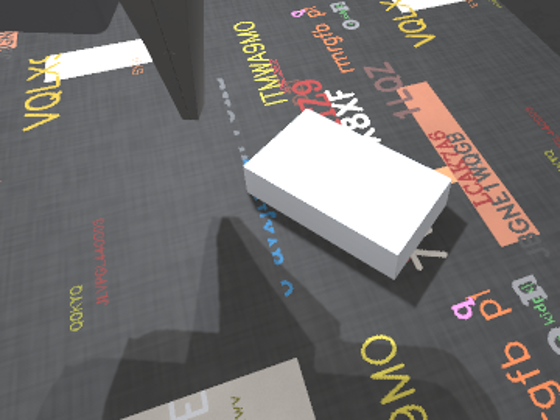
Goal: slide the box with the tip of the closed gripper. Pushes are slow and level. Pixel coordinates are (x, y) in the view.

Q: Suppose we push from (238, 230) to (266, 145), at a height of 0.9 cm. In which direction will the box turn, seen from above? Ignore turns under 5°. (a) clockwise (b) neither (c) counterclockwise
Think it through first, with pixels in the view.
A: In the view, it goes mostly up.
The center of mass is at (346, 185).
The push's line passes left of the center of mass.
Pushing up, left of the center of mass, turns it clockwise.
Answer: a
